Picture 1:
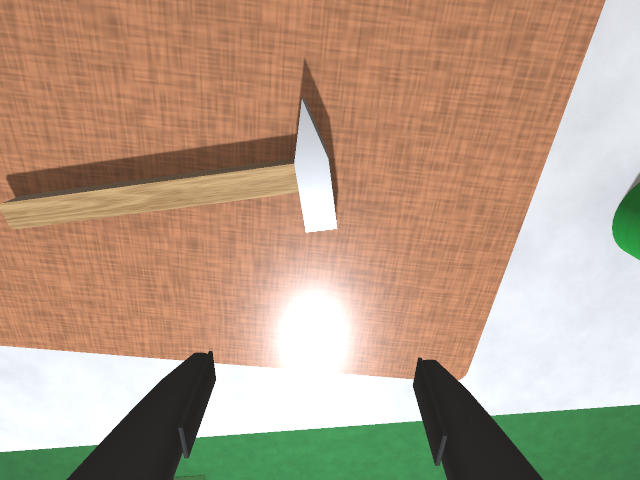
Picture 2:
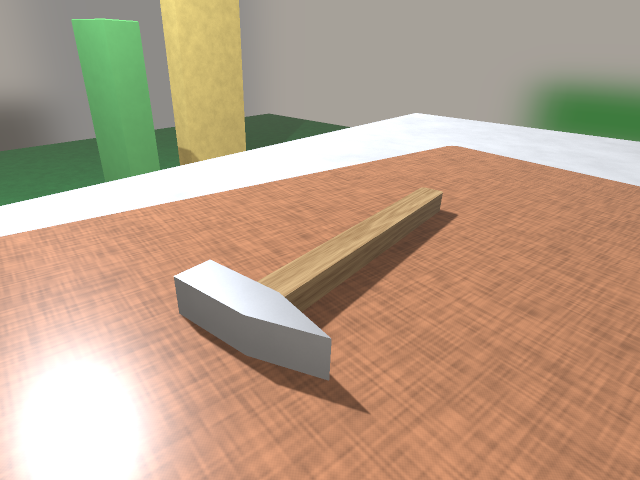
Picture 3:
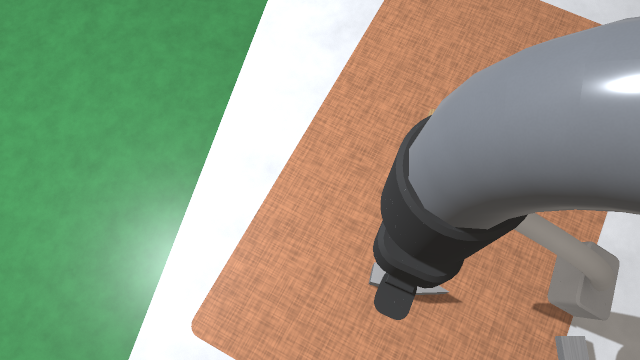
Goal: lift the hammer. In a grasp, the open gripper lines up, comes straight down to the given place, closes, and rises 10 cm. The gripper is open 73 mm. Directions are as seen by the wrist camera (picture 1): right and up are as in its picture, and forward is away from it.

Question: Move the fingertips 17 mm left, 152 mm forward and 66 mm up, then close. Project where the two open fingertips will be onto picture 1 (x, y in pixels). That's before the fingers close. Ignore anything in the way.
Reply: (250, 213) and (342, 216)

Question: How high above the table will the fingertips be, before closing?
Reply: 7 mm

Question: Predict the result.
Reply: It's held firmly, and lifts cleanly.
